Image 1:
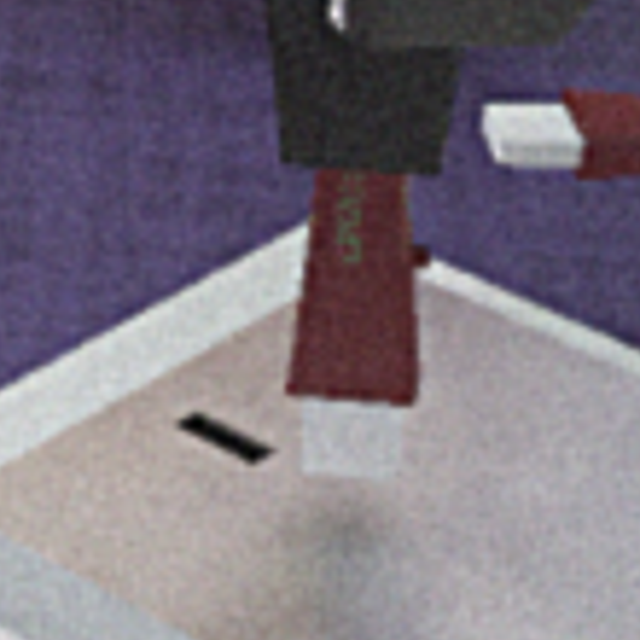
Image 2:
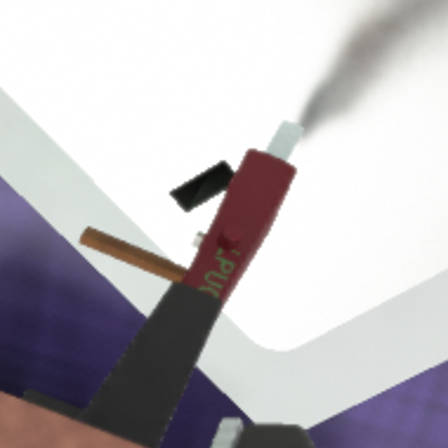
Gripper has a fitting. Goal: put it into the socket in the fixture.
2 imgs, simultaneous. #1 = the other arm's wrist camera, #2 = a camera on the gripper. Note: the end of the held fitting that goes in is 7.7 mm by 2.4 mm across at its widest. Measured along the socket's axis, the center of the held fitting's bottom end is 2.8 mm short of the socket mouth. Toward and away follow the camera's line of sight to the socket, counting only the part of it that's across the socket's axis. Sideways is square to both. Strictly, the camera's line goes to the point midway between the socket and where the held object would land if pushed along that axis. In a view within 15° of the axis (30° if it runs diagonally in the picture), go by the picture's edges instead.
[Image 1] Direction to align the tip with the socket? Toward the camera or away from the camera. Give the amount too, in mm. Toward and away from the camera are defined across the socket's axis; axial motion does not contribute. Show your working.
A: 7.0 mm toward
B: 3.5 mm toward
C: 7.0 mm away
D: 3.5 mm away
Image 1: tip at (350, 468), socket at (225, 437)
Image 2: tip at (282, 148), socket at (205, 186)
Let g be the gap along the axis, d the offset away from image 1's camera, and s the offset to the right in image 1
s ≈ 10.4 mm
In image 1 it looks -1.6 mm out along the axis: 0.84 g + 0.54 d - 0.01 s = -1.6
In image 2 it looks 4.8 mm across the axis (right is positive): -0.98 d - 0.2 s = 4.8
Solving: g = 2.7 mm, d = -7.0 mm
Answer: C
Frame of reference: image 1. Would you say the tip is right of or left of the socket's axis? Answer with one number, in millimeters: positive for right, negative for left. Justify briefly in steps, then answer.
Tip at (350, 468), socket at (225, 437)
Gap along the axis ≈ 2.8 mm
Pushed straight in, it lands at (346, 497)
Its miss has a component of 127.2 px right
Scale that way ≈ 12.26 px/mm
Offset = 127.2 / 12.26 = 10.4 mm
Answer: 10.4
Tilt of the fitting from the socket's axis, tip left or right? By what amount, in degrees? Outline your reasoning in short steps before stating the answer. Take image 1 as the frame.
Tip at (350, 468)
30 mm back along its center line: (363, 127)
If it were straight, that would be at (390, 133)
The difference has a component of 26.8 px left
At about 13.4 px/mm, that's 26.8 / 13.4 = 2.0 mm
Its tail end leans asin(2.0 / 30) = 4° that way, so its tip points right
Answer: 4° right
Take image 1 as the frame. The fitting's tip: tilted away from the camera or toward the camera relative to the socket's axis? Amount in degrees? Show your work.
If it were straight, the fitting would be seen about 57° from end-on
It's seen about 58° from end-on
Its tail end leans 58 - 57 = 1° away from the camera, so its tip points toward the camera
Answer: 1° toward
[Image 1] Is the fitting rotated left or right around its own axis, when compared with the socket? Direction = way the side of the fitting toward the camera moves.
right
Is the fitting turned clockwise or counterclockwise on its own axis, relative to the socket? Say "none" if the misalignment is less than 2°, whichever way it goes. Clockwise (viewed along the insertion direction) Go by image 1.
counterclockwise
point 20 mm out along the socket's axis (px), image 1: (244, 225)
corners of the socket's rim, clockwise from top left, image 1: (178, 425), (198, 413), (272, 450), (252, 462)
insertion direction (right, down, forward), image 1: [-0.07, 0.83, 0.56]
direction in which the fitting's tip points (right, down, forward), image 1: [0.00, 0.84, 0.54]
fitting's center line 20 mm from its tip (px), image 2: (212, 276)
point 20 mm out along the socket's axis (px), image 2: (133, 305)
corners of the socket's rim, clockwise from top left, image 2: (170, 193), (223, 162), (239, 179), (186, 210)
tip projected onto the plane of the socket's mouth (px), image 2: (289, 134)
